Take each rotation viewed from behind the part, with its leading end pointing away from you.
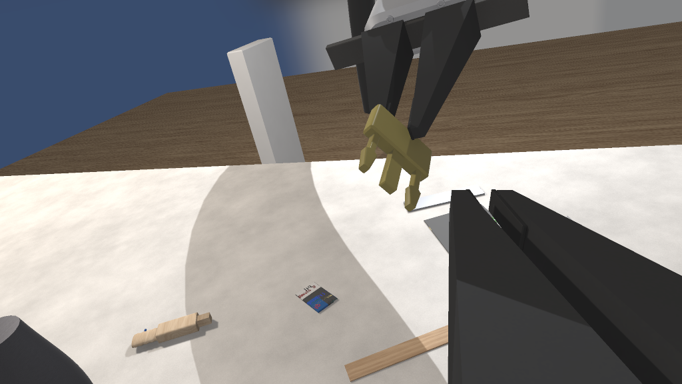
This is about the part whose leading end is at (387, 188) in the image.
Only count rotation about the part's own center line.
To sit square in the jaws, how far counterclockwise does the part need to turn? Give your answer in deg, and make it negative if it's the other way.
29
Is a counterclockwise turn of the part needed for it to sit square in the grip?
Yes
